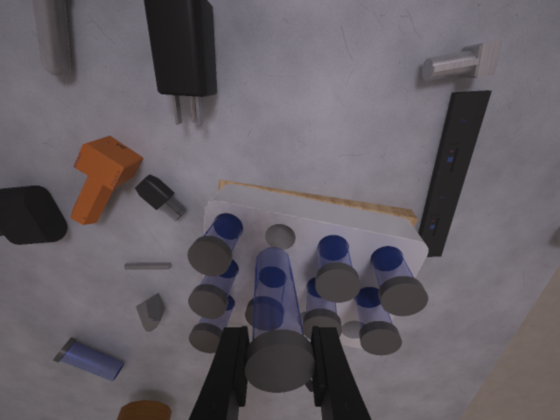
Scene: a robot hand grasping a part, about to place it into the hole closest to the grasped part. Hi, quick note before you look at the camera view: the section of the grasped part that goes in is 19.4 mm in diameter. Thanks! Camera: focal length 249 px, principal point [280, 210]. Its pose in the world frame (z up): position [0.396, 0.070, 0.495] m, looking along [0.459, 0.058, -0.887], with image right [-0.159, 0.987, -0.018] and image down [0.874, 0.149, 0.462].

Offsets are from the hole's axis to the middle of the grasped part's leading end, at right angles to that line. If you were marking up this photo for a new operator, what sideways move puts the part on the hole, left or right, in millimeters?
Right, 1.2 mm

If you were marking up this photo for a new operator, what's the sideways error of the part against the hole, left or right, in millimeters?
Left, 1.2 mm

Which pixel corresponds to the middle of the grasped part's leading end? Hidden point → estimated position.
[272, 261]

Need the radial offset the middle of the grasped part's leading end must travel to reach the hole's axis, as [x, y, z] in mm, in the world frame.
[0.9, 1.2, 0.1]

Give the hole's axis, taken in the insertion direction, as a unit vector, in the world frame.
[0.00, 0.10, -0.99]

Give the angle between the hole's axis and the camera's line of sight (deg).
33°

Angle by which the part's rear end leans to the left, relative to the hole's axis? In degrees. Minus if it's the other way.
-10

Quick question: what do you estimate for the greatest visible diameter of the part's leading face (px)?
31 px

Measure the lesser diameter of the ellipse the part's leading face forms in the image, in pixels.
26 px

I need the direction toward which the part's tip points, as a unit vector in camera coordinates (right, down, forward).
[-0.07, -0.38, 0.92]

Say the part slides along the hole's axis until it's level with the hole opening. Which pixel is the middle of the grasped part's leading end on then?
[278, 235]

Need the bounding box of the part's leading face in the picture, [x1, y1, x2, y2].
[257, 247, 288, 274]

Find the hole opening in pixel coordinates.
[280, 237]

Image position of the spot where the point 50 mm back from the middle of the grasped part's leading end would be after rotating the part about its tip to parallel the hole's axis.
[253, 343]

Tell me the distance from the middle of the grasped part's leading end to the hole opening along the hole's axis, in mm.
26.5 mm

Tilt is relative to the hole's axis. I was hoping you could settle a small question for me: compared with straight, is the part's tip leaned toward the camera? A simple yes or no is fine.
No

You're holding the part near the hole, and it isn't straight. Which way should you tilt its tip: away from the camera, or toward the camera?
toward

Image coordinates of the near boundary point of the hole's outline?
[283, 224]

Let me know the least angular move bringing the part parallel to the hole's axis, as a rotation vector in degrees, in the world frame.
[10, 6, 1]
